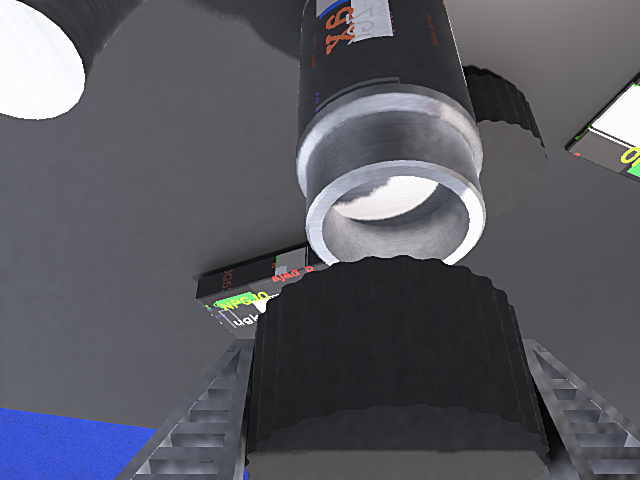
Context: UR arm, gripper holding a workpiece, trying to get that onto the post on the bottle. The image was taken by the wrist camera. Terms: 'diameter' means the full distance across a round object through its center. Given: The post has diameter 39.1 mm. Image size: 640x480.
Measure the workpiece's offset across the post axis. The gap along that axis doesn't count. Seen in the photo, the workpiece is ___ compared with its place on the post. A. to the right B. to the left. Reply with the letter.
B
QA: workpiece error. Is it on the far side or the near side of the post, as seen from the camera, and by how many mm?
Near side, 6.3 mm
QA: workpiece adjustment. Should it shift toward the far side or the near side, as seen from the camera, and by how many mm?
Far side, 6.3 mm
